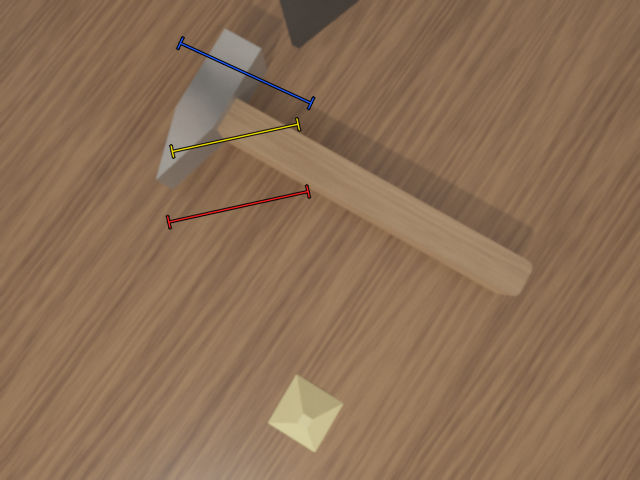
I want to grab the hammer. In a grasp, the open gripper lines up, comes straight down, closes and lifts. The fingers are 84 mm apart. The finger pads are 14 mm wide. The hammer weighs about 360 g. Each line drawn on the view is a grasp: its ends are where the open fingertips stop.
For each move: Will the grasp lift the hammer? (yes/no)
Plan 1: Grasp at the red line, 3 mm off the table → no
